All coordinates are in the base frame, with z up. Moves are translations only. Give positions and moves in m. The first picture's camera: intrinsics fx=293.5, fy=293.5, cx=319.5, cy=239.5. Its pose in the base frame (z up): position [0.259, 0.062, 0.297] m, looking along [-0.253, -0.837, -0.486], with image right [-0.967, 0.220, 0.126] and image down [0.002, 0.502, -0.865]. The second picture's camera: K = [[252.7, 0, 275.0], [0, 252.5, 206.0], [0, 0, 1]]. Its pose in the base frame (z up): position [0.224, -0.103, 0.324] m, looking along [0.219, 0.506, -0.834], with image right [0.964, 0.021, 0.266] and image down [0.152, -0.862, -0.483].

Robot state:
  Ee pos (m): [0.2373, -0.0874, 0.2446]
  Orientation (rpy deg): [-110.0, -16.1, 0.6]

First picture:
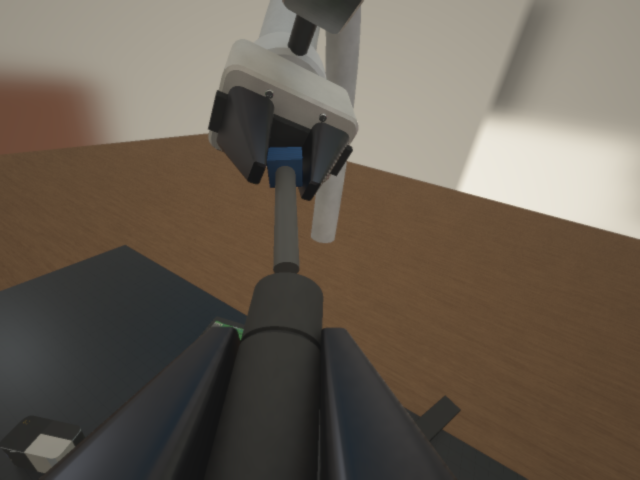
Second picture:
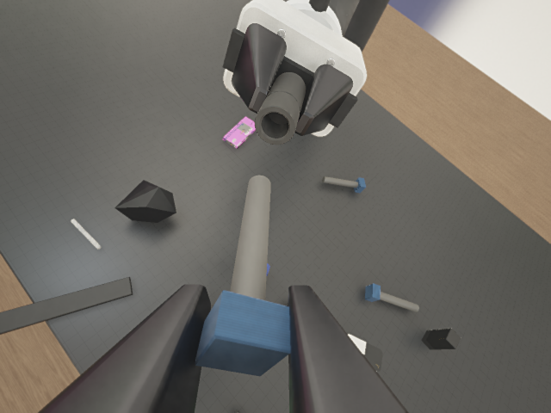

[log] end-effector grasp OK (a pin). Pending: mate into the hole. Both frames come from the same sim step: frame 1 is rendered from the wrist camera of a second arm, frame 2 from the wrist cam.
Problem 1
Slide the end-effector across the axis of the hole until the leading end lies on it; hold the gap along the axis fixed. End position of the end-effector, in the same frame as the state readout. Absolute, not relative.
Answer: [0.2351, -0.0836, 0.2607]
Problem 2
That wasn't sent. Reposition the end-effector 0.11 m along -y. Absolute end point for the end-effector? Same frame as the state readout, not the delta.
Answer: [0.2373, -0.1974, 0.2446]
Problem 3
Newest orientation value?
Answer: [-110.0, -16.1, 0.6]
